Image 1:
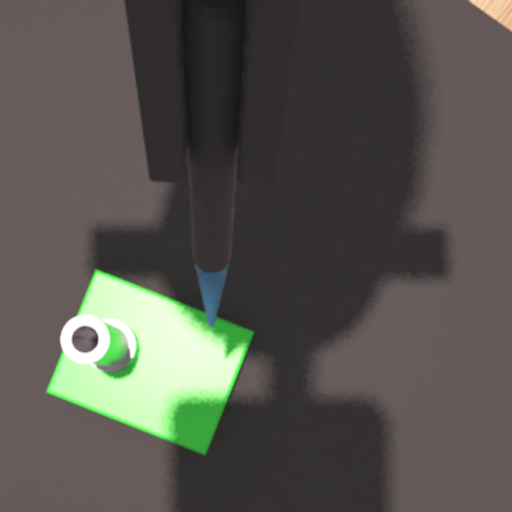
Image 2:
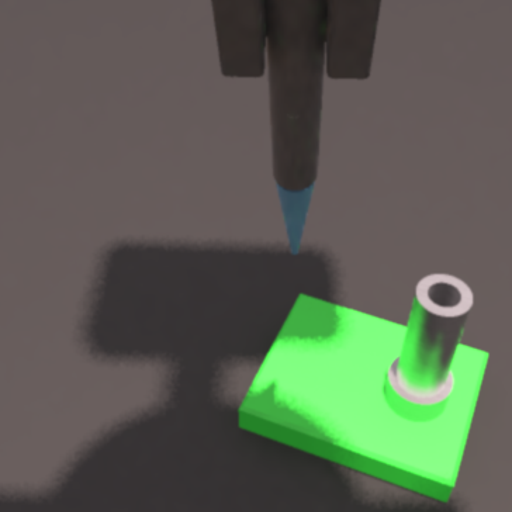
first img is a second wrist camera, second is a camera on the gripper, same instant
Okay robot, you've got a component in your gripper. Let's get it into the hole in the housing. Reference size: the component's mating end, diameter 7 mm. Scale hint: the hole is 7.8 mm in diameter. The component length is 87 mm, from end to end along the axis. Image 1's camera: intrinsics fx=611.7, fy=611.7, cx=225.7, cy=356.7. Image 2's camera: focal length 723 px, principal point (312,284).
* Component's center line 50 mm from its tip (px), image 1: (212,197)
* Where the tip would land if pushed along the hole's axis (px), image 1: (213,329)
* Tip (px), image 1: (211,324)
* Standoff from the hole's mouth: 15 mm
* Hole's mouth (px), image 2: (444,294)
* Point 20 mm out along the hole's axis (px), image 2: (463,229)
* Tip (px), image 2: (294,251)
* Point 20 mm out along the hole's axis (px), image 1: (64,334)
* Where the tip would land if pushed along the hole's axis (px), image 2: (291,299)
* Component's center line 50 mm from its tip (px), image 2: (295,103)
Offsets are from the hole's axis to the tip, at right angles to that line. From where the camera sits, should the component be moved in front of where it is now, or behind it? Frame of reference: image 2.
behind
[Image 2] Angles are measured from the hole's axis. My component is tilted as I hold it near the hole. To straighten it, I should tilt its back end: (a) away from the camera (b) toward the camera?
a
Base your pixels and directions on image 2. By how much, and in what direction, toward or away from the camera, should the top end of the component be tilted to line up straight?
21° away from the camera
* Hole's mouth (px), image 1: (85,339)
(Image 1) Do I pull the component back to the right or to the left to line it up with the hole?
left
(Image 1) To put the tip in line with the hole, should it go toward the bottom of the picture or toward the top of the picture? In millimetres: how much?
Down, 3 mm
